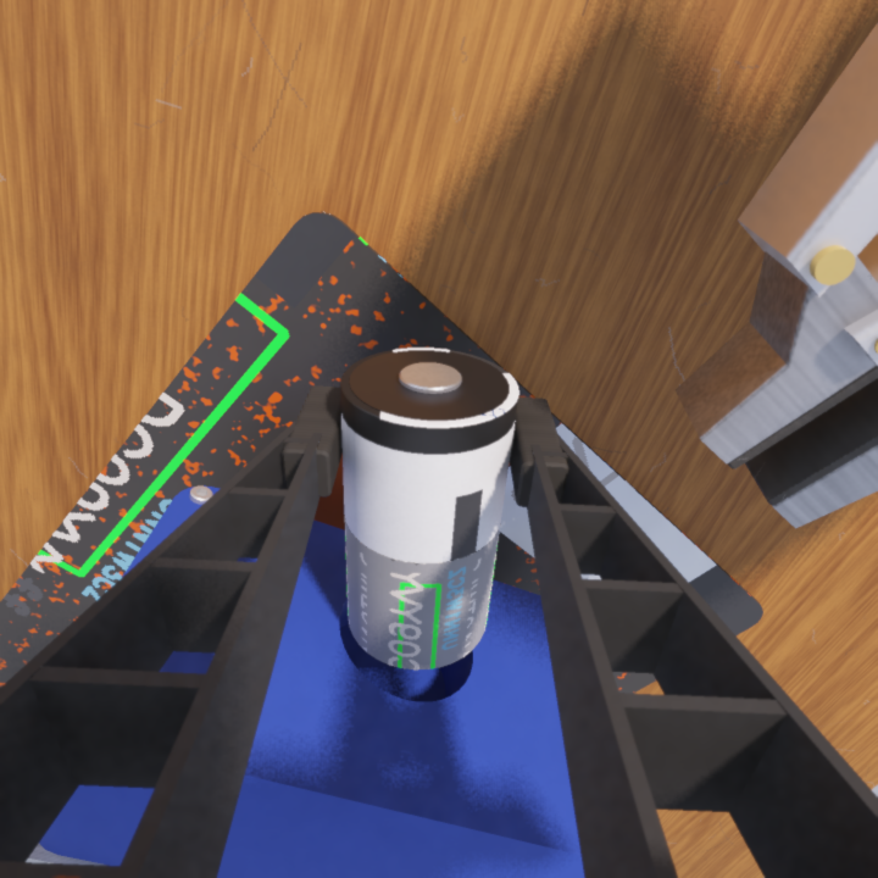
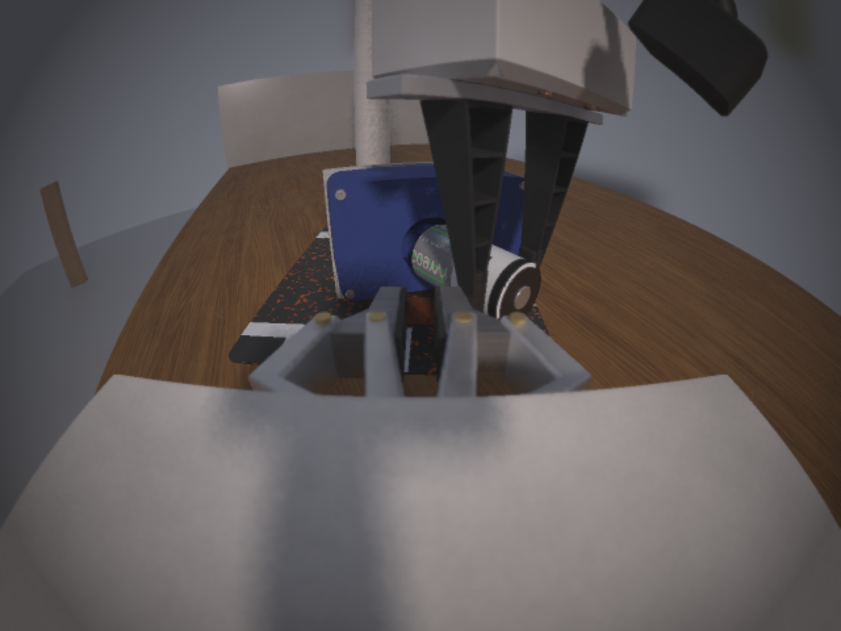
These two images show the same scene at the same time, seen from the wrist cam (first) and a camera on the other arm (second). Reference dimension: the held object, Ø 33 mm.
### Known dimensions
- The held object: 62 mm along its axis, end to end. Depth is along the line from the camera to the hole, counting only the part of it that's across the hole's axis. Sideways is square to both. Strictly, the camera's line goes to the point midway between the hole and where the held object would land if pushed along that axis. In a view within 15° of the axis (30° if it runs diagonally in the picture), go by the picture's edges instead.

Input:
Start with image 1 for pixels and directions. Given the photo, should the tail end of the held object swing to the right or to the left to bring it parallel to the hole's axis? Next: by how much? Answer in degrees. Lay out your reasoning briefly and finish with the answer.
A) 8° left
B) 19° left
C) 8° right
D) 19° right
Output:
Tip at (417,612)
50 mm back along its center line: (427,432)
If it were straight, that would be at (513,450)
The difference has a component of 82.1 px to the left
At about 5.07 px/mm, that's 82.1 / 5.07 = 16.2 mm
Its tail end leans asin(16.2 / 50) = 19° that way, so its tip points to the right
Answer: D
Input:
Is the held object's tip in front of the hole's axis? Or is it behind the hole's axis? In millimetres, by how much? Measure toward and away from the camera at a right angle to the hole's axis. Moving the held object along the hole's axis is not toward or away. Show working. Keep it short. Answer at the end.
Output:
Image 1: tip at (417,612), hole at (408,635)
Image 2: tip at (435,252), hole at (430,245)
Let g be the gap along the axis, d the offset away from image 1's camera, and s the offset to the right in image 1
s ≈ -0.9 mm
In image 1 it looks 5.6 mm out along the axis: 0.7 g + 0.72 d = 5.6
In image 2 it looks -0.7 mm across the axis (right is positive): -0.87 d - 0.5 s = -0.7
Solving: g = 6.6 mm, d = 1.3 mm
Answer: 1.3 mm behind
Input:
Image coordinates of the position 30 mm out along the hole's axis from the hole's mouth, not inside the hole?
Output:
(459,549)
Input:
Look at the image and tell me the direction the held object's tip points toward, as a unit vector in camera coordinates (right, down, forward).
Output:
[-0.06, 0.85, 0.52]
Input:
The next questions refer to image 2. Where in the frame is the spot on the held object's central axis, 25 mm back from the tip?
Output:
(466,268)
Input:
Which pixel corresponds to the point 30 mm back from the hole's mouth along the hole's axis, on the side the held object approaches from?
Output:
(449,267)
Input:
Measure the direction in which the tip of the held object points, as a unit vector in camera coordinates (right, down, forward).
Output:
[-0.61, -0.45, 0.65]
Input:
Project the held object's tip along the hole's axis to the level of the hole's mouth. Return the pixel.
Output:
(431,248)
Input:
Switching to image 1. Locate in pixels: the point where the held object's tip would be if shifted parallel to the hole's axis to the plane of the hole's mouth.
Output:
(407,629)
